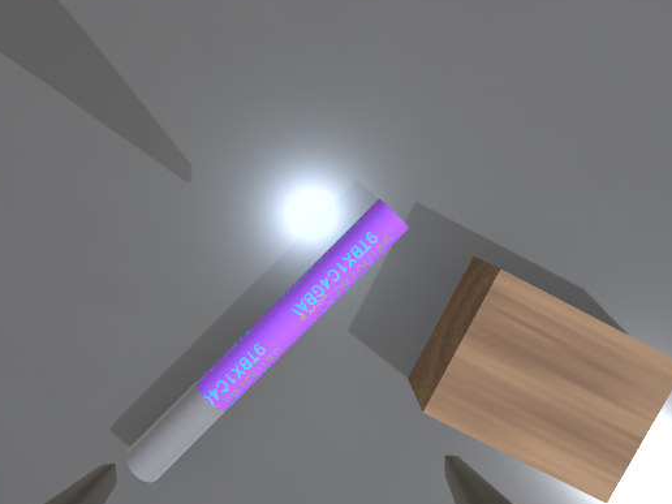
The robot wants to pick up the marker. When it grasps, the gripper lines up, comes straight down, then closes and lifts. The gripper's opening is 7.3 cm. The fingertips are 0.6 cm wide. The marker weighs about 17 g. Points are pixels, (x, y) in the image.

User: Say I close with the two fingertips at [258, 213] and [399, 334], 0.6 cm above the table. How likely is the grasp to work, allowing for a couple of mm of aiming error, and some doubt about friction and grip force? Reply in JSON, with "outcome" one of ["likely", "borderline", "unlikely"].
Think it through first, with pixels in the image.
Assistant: Way in: clear.
The fingers overlap it by 1.0 cm from their tips.
Width at the pads: 1.5 cm
Once gripped, the pads press on it head-on.
Weight: about 17 g
Center of mass: [265, 341], 3.6 cm horizontally from the middle of where it's gripped
The pads can hold that.
Answer: {"outcome": "likely"}
